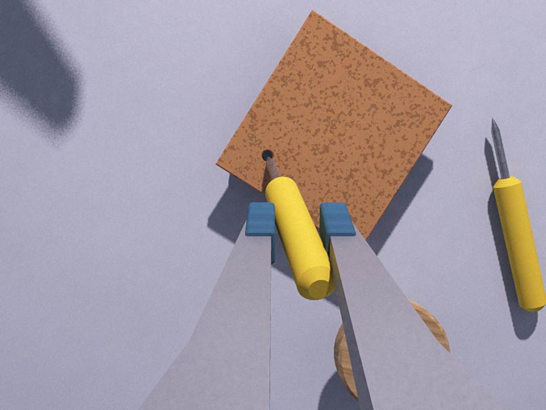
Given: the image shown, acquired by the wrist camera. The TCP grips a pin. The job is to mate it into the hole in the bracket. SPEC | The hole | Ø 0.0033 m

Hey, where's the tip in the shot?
(267, 157)

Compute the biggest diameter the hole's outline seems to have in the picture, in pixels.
11 px

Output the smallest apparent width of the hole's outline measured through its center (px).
11 px

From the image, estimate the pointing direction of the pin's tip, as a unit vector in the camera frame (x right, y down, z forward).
[-0.17, -0.48, 0.86]

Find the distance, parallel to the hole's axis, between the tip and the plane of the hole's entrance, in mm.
Hard to tell when looking along the axis: probably 0 to 16 mm. A look from the side would settle it.

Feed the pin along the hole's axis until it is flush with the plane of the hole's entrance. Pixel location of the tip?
(267, 157)

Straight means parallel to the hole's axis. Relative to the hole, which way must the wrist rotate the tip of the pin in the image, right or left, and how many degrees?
Right, 5 degrees

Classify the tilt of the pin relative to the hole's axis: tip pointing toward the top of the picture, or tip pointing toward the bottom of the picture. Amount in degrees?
Up, 24°

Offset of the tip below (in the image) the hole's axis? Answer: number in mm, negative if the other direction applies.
0

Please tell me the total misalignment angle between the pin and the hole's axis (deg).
24°
